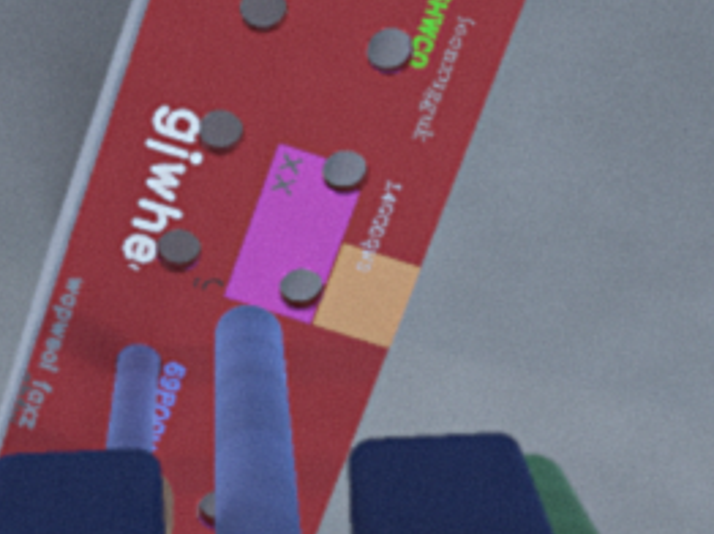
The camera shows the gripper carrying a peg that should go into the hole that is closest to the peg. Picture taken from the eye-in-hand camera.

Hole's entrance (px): (220, 132)
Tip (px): (248, 333)
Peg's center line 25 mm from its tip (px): (256, 509)
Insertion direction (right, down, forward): [0.00, -0.25, 0.97]
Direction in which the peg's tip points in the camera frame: [0.00, -0.25, 0.97]
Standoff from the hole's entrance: 64.2 mm
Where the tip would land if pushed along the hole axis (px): (237, 98)
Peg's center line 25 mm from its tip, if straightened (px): (256, 509)
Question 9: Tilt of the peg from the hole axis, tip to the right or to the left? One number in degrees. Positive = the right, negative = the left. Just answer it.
0.0
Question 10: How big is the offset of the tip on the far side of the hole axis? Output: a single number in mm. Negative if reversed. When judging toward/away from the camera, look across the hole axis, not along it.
-3.9
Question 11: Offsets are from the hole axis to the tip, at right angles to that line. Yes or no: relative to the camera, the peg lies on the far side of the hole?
No
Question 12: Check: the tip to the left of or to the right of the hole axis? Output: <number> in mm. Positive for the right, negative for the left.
2.0
